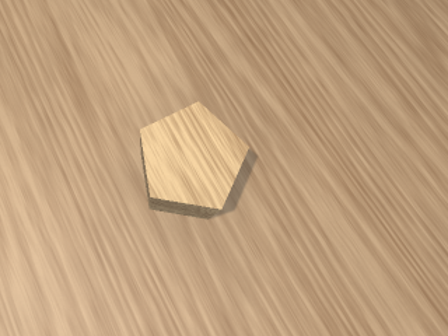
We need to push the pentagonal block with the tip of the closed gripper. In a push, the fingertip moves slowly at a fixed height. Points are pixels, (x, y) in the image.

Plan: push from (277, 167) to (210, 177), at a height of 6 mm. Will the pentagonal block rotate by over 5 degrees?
No.
